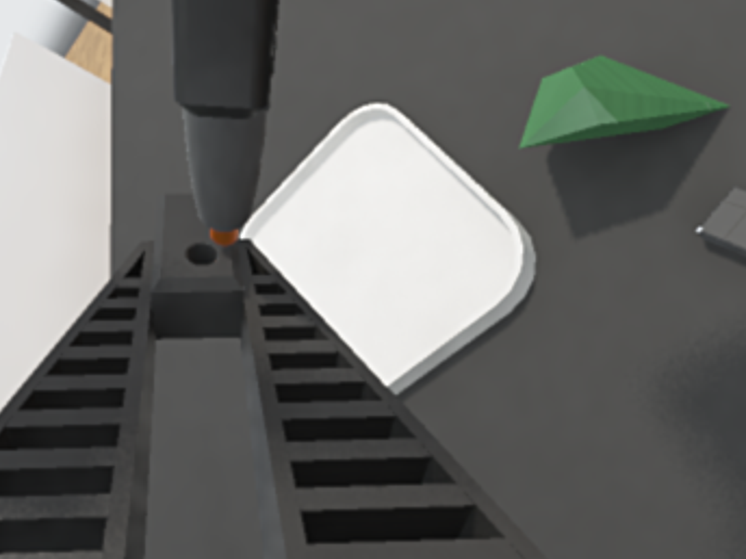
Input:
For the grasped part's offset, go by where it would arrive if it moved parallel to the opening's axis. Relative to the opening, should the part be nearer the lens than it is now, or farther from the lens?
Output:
Nearer
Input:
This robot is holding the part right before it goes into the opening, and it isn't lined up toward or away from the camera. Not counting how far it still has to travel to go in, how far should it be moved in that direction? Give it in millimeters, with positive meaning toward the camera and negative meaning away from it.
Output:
+2 mm
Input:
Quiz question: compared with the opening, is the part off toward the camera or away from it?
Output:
Away from it
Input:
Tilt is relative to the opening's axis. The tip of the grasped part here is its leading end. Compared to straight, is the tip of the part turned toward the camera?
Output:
No
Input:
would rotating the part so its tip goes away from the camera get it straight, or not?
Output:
no
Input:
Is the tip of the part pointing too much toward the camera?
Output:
No
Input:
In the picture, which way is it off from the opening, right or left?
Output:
right
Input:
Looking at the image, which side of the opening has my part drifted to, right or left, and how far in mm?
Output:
Right, 4 mm
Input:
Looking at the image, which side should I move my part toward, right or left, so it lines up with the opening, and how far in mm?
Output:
Left, 4 mm
